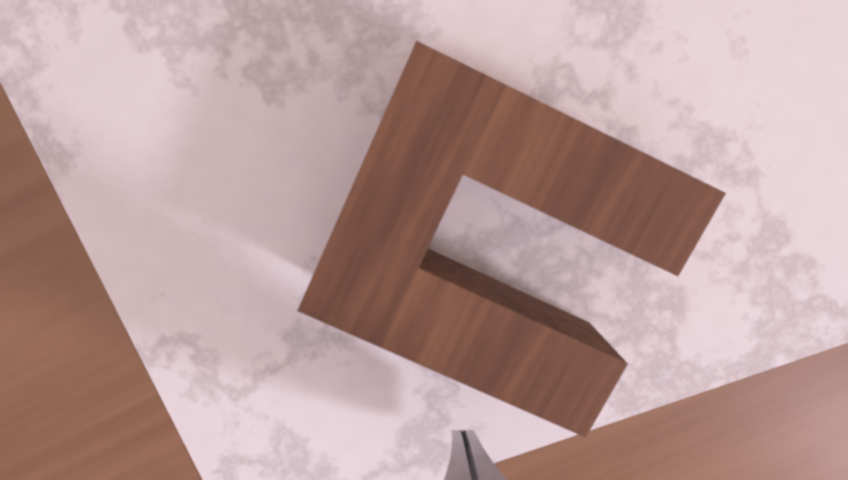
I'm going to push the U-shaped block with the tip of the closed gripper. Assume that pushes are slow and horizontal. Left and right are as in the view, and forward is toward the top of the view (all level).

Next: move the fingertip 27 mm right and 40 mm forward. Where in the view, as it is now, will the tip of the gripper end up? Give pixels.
(551, 333)

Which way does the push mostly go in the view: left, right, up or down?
up

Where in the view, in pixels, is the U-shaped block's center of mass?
(485, 235)

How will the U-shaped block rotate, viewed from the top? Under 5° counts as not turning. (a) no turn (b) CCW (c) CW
b
